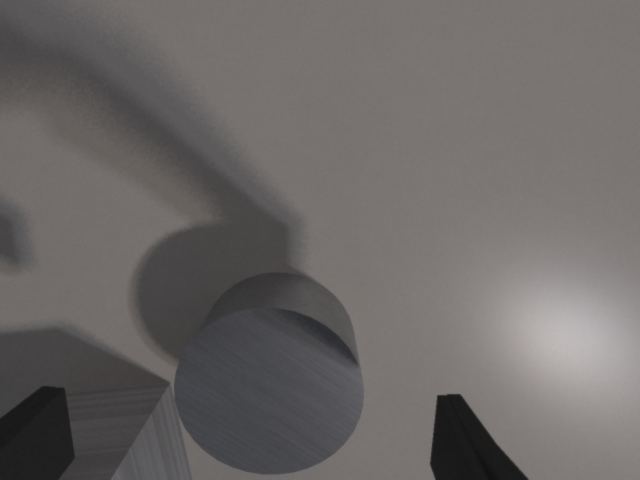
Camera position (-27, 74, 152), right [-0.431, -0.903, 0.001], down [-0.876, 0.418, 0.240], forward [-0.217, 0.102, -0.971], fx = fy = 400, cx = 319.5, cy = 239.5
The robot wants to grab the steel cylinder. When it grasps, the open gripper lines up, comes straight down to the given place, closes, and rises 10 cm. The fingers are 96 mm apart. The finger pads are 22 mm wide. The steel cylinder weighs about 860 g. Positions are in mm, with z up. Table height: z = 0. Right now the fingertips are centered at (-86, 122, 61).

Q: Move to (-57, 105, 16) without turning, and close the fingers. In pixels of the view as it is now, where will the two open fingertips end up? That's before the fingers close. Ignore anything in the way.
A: (141, 257) and (412, 262)

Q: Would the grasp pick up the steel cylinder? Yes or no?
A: No
